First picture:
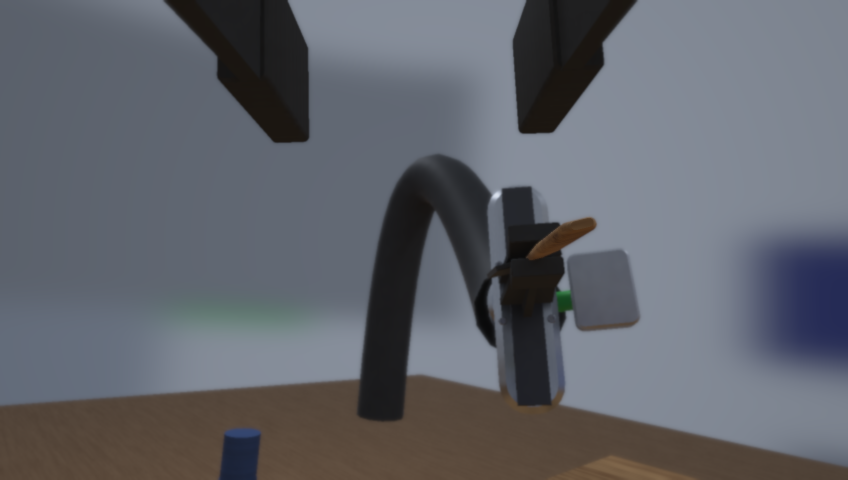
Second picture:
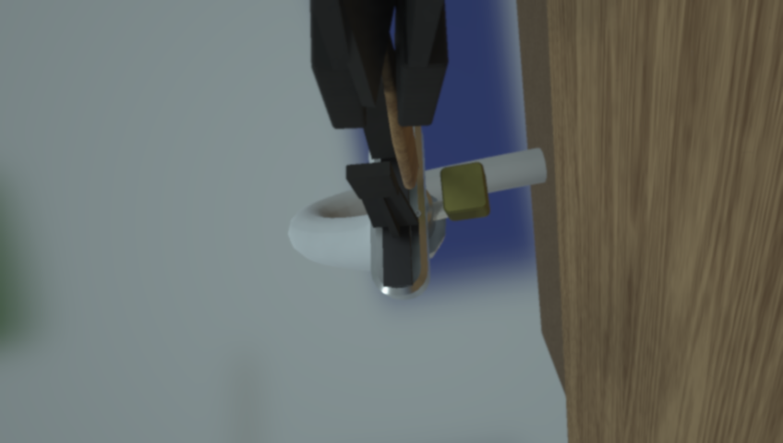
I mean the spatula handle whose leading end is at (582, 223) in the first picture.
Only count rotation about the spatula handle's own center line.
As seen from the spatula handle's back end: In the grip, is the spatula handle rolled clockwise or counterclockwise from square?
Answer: clockwise

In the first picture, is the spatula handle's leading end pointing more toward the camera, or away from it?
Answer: toward
